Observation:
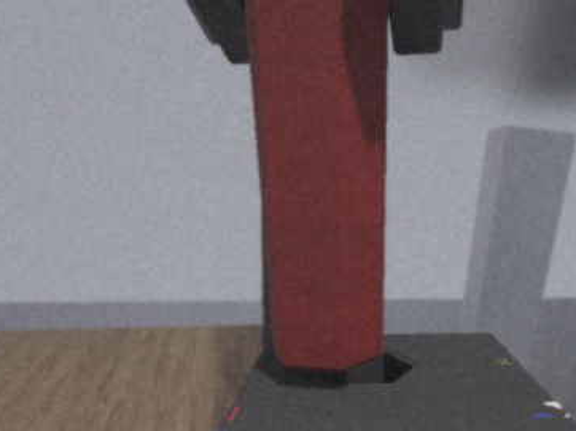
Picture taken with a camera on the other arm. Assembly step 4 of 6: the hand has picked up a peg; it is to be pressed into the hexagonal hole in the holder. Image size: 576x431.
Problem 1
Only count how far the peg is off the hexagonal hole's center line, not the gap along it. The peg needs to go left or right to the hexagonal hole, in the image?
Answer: Right

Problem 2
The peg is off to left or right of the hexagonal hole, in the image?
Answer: Left

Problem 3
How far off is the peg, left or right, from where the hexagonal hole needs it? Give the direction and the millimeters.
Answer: 4.9 mm left

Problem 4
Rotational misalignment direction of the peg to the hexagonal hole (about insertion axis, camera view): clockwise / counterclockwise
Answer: clockwise

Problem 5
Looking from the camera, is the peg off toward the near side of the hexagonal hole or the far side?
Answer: Near side

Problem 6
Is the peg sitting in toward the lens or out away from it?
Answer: in

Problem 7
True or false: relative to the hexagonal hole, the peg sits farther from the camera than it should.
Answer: False
